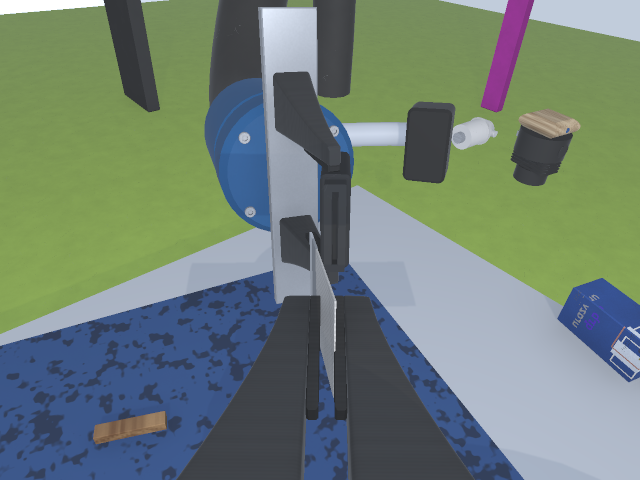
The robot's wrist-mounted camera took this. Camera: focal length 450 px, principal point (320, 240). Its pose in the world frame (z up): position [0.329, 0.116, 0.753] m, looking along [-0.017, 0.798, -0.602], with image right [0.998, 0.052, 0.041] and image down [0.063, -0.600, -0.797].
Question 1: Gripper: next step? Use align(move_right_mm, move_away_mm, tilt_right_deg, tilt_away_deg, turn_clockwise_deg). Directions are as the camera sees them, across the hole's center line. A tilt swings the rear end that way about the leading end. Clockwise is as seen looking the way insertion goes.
align(6.0, -0.4, -12, 1, 0)

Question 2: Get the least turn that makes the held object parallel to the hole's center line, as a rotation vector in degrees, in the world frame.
[1, -2, -12]

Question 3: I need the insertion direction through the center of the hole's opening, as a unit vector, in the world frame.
[0.00, 0.98, -0.19]

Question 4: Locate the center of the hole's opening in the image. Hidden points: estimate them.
(334, 230)

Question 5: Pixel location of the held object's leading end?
(311, 273)

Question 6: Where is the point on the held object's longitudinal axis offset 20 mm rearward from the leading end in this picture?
(323, 316)

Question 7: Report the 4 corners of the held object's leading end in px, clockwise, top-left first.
(309, 233), (311, 233), (312, 310), (310, 310)

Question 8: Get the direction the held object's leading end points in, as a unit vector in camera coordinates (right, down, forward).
[-0.16, -0.43, 0.89]

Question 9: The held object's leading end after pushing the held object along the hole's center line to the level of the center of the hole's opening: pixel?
(316, 229)

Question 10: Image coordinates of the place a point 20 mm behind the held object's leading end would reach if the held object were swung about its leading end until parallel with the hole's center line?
(306, 317)

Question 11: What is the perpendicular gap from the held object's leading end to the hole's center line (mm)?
6.0 mm
